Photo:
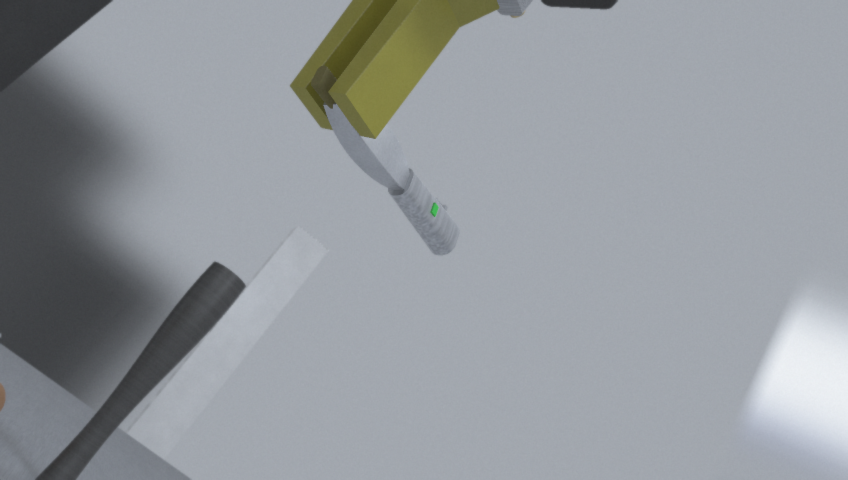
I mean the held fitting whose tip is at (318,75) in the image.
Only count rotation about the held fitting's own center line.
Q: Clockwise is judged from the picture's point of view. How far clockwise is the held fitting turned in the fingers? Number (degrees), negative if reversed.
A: -13
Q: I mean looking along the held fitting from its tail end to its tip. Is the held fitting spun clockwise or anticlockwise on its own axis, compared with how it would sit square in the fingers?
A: Clockwise
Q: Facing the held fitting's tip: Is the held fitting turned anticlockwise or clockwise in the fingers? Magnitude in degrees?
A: Anticlockwise, 13 deg
